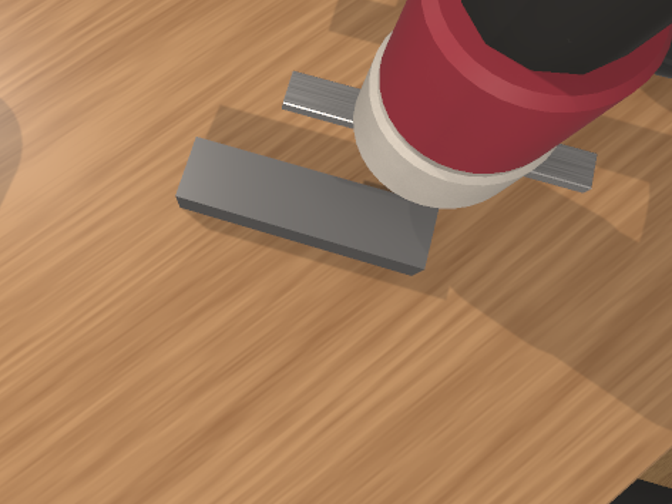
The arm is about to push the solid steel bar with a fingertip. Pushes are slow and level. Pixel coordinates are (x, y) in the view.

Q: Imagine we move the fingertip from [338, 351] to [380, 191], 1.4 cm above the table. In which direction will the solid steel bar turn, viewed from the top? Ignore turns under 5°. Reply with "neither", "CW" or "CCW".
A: CCW

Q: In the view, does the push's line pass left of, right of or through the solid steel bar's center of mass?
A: Right of it

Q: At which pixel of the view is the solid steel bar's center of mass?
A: [304, 206]
